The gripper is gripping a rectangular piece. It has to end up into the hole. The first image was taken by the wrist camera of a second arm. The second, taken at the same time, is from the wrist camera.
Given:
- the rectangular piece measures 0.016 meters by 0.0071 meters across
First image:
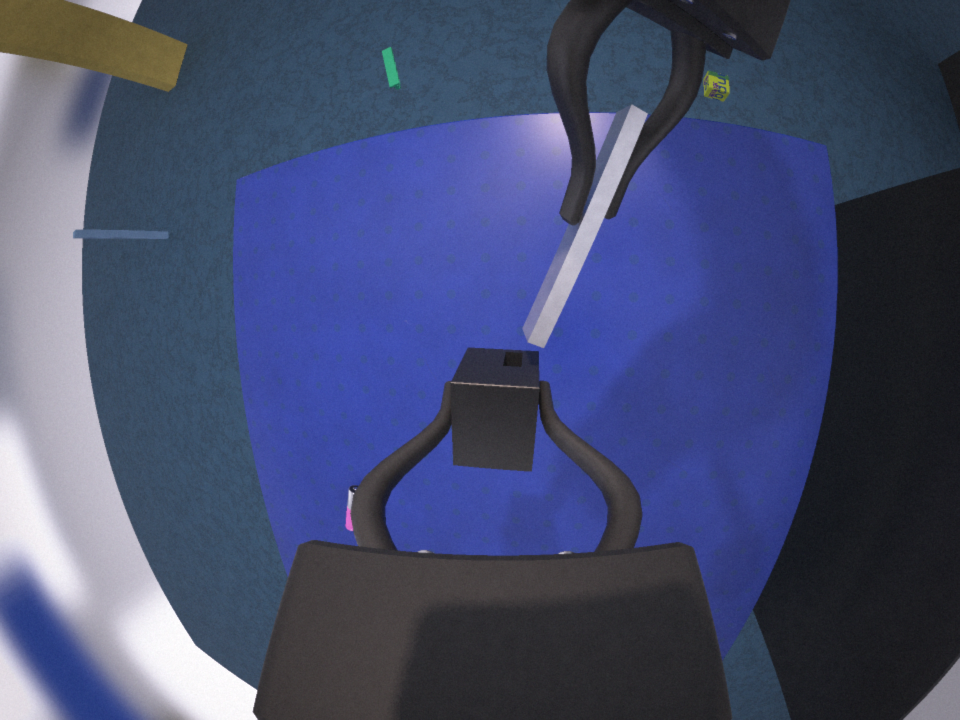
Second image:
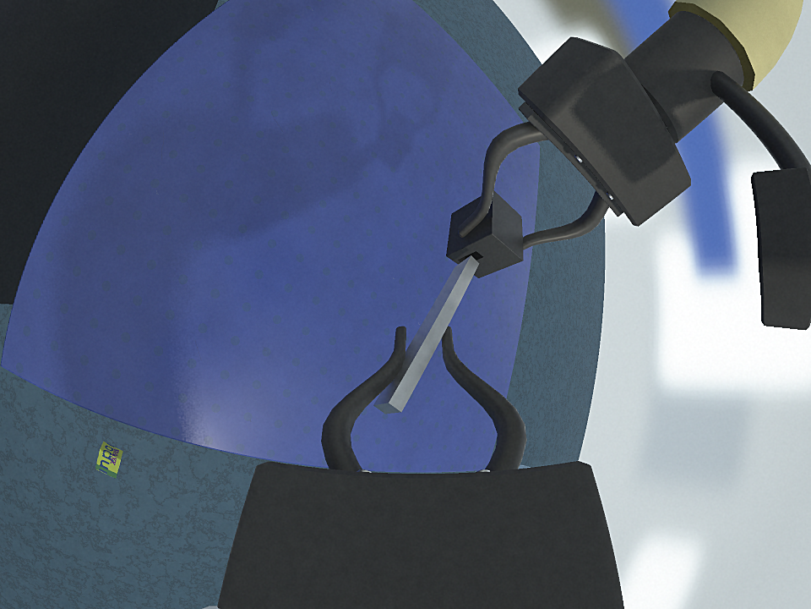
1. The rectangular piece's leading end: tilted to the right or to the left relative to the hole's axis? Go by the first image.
left

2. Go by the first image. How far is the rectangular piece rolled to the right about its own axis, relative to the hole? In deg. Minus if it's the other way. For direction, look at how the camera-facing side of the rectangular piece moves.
10

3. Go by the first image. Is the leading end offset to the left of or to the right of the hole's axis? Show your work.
Leading end at (532, 337), hole at (513, 358)
Gap along the axis ≈ 11.8 mm
Pushed straight in, it lands at (531, 364)
Its miss has a component of 18.1 px to the right
Scale that way ≈ 2.33 px/mm
Offset = 18.1 / 2.33 = 7.8 mm
Final answer: right

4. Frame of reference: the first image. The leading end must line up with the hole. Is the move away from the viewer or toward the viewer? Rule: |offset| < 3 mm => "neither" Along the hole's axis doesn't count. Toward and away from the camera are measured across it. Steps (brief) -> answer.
The first image: leading end at (532, 337), hole at (513, 358)
The second image: leading end at (466, 265), hole at (470, 258)
Let g be the gap along the axis, d the offset away from the first image's camera, and s the offset to the right in the first image
s ≈ 7.8 mm
In the first image it looks 9.0 mm out along the axis: 0.93 g + 0.37 d - 0.01 s = 9.0
In the second image it looks -1.8 mm across the axis (right is positive): -0.7 d - 0.71 s = -1.8
Solving: g = 11.9 mm, d = -5.3 mm
Final answer: away

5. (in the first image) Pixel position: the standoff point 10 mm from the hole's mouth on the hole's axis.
(514, 337)

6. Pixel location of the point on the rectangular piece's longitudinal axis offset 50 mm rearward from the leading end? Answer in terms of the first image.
(583, 225)

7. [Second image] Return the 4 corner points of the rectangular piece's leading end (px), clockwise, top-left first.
(454, 266), (470, 255), (479, 263), (462, 274)

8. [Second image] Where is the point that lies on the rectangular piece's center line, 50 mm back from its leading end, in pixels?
(434, 324)

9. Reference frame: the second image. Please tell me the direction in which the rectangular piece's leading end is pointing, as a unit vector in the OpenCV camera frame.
[0.45, -0.69, 0.57]

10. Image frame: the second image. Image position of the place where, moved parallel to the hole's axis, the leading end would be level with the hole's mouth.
(468, 249)
